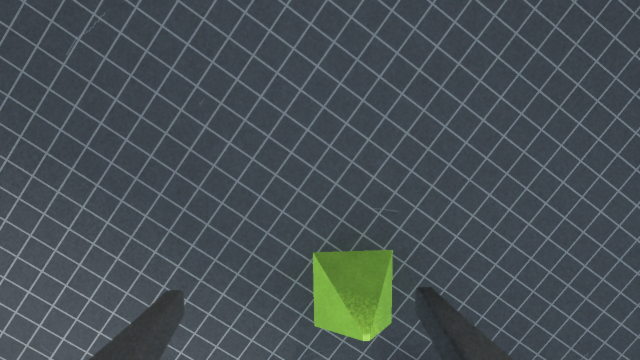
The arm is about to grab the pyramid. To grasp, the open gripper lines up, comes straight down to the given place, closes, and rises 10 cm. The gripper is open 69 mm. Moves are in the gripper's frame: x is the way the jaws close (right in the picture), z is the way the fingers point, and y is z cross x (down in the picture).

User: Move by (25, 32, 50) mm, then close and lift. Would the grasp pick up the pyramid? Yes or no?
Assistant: Yes

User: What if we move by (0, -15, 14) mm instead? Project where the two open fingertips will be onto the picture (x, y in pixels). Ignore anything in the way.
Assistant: (194, 236) and (406, 235)

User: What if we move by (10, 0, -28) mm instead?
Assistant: (194, 359) and (487, 353)
